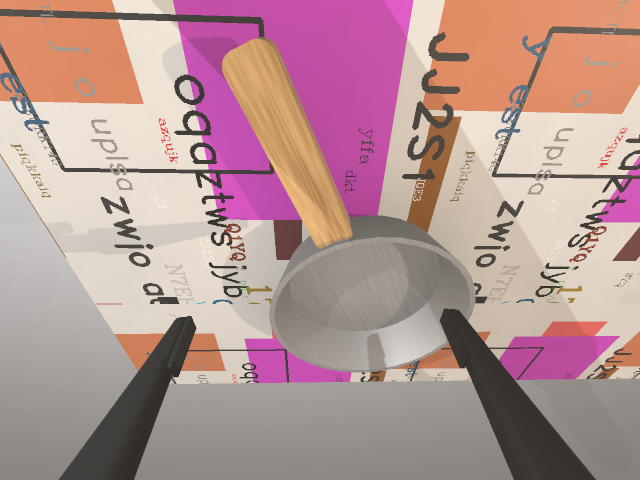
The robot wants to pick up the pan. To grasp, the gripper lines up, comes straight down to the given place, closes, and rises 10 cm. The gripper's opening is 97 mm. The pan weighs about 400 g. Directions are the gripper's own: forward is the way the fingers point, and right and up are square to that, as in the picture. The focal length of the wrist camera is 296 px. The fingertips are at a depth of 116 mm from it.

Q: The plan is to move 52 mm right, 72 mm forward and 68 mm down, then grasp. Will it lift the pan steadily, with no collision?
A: No.

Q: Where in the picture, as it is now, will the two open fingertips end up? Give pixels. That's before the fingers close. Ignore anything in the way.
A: (322, 297) and (455, 293)

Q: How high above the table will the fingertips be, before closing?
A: 16 mm

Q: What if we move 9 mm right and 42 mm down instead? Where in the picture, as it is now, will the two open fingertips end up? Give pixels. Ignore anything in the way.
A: (236, 376) and (439, 370)

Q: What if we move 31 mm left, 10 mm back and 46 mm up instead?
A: (23, 247) and (379, 237)

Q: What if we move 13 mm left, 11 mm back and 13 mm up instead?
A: (133, 324) and (422, 315)

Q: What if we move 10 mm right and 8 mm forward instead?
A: (224, 304) and (457, 298)
